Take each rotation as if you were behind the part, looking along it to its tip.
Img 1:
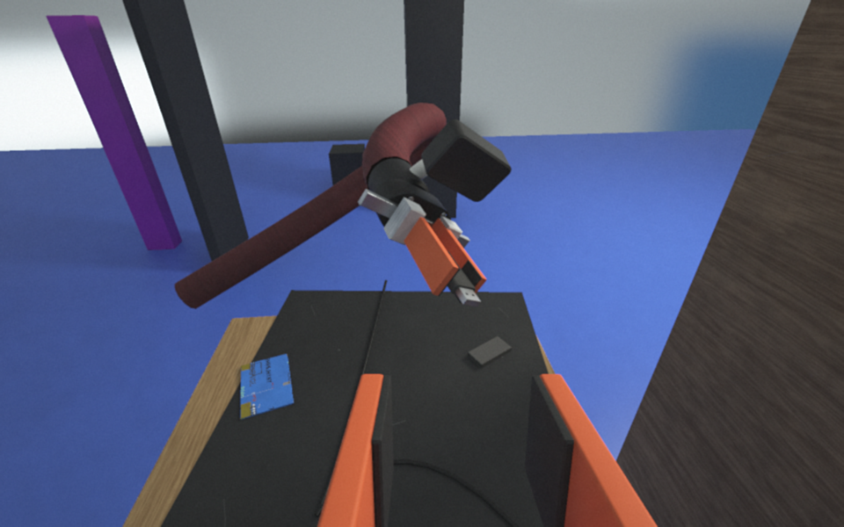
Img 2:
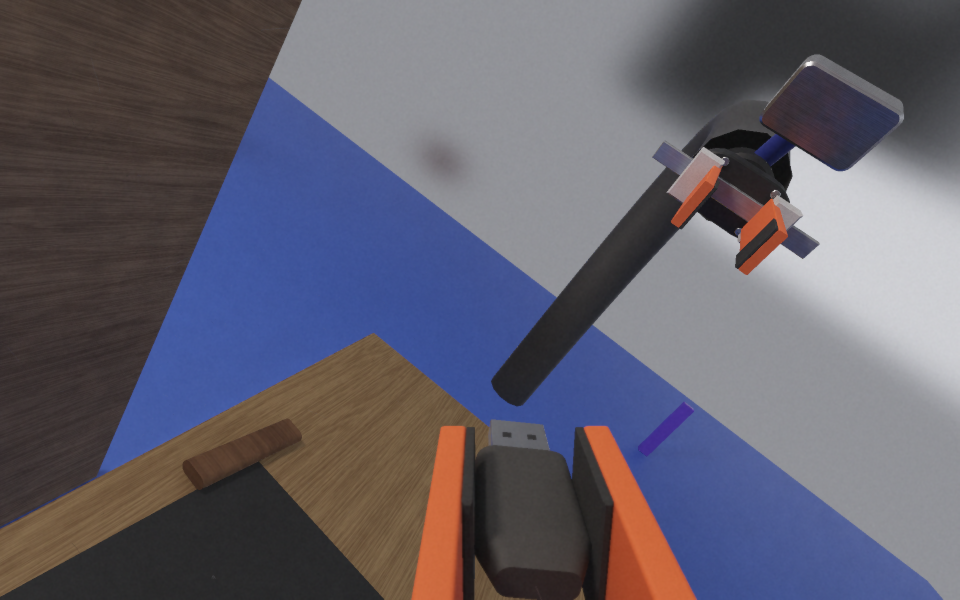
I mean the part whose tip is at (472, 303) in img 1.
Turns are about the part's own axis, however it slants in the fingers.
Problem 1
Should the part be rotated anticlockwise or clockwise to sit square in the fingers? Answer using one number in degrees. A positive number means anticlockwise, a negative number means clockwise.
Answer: 7
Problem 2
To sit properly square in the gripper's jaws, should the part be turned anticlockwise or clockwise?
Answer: Anticlockwise
